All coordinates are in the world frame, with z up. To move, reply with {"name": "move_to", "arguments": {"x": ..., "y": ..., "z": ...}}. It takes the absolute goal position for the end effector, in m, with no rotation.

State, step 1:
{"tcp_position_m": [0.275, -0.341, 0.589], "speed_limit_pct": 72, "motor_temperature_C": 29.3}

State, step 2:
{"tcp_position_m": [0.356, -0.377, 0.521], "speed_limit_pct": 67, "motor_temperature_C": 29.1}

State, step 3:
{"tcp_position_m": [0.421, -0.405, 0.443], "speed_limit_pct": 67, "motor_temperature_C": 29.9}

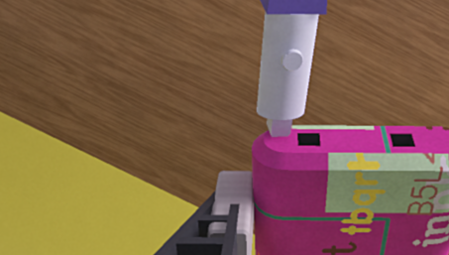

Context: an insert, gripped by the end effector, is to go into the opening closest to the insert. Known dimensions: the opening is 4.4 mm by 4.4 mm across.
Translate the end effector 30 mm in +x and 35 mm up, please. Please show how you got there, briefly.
Now at [0.421, -0.405, 0.443]
Move by [0.030, 0.000, 0.035]
x: 0.421 + 0.030 = 0.451
y: -0.405 + 0.000 = -0.405
z: 0.443 + 0.035 = 0.478
=> {"name": "move_to", "arguments": {"x": 0.451, "y": -0.405, "z": 0.478}}

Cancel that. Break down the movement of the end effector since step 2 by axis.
[0.065, -0.028, -0.078]
